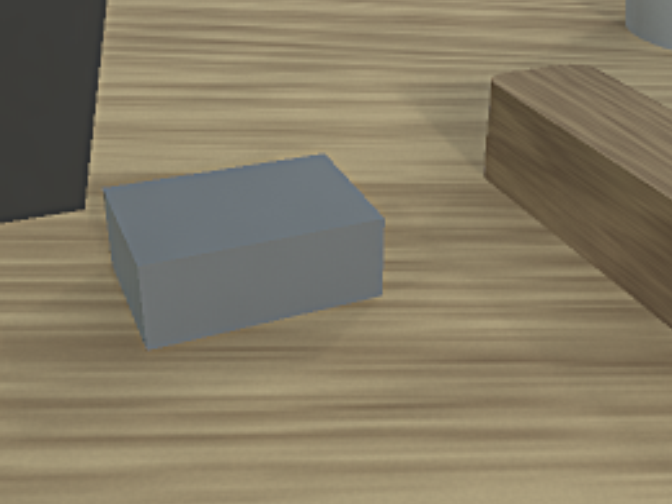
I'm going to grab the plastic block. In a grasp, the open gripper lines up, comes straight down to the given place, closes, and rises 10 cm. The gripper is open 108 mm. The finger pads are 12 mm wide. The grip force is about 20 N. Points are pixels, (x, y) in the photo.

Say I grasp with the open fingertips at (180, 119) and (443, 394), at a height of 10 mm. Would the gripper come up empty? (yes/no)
no
